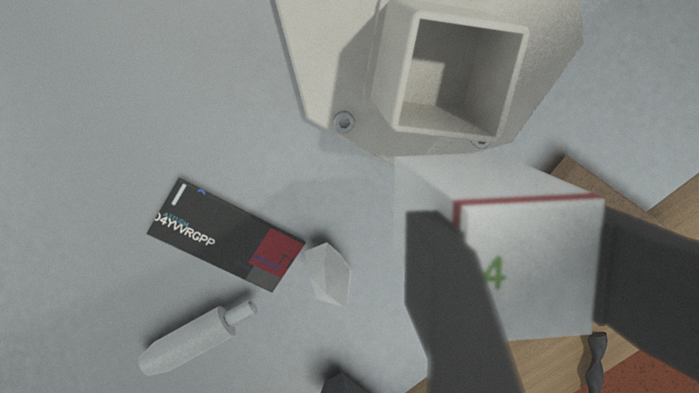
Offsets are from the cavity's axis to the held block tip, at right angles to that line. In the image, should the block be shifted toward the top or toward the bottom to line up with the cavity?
Toward the top

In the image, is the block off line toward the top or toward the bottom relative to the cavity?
Toward the bottom

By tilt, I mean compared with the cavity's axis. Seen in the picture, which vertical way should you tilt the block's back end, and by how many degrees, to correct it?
Down, 10°

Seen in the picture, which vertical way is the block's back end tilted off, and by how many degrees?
Up, 10°

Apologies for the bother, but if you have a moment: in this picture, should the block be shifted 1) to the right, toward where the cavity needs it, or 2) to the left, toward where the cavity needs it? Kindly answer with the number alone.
1

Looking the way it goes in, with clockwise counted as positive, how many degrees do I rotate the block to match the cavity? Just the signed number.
+9
